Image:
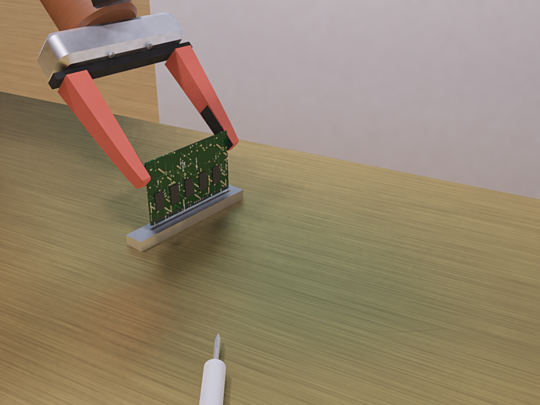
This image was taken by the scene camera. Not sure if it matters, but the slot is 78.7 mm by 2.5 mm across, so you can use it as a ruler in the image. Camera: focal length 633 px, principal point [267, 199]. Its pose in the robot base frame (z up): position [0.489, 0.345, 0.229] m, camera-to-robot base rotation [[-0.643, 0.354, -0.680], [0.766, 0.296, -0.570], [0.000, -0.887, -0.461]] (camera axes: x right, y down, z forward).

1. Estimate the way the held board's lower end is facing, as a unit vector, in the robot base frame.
[0.00, 0.00, -1.00]
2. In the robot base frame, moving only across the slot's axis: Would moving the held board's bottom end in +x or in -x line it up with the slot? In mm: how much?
-x, 0.3 mm
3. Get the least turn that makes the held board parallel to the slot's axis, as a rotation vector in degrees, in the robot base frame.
[0, 0, 0]
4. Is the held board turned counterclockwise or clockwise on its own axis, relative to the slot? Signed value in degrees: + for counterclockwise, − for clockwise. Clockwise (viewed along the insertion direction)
0
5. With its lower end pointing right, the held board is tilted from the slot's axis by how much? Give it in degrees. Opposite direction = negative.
0
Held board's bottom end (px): [191, 206]
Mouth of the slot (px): [192, 208]
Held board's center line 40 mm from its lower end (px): [188, 156]
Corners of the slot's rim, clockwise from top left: [150, 228], [226, 190], [228, 191], [153, 229]
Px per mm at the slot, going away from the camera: 0.6
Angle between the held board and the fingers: 46°
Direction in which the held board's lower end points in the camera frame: [0.00, 0.89, 0.46]
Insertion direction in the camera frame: [0.00, 0.89, 0.46]
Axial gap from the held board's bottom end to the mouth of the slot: 2.5 mm
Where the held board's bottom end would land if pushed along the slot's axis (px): [191, 208]
